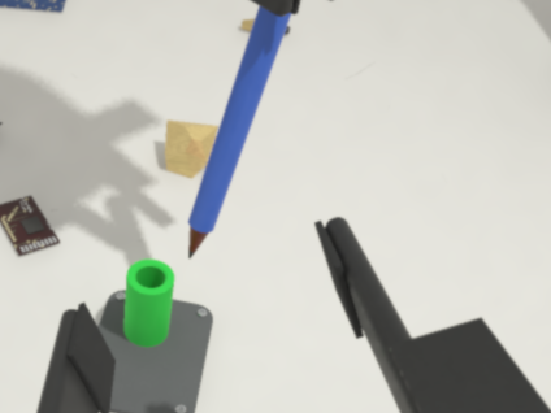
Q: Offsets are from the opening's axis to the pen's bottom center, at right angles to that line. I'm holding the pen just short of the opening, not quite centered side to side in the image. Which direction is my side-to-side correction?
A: Leftward.
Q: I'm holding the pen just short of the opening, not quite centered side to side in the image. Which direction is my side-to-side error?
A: Rightward.
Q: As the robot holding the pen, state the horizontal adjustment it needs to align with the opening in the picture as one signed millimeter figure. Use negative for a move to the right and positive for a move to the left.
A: +15 mm
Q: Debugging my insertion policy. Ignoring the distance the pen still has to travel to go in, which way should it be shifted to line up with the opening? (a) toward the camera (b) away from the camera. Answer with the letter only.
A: a
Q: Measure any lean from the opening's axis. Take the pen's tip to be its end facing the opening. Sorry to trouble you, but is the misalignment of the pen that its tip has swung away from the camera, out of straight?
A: No
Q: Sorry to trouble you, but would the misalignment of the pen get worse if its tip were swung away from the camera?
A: No
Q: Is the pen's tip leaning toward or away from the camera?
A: It's leaning toward the camera.
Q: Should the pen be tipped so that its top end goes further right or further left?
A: left
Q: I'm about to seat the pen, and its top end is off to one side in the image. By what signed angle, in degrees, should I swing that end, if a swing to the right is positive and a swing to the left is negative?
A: -10°
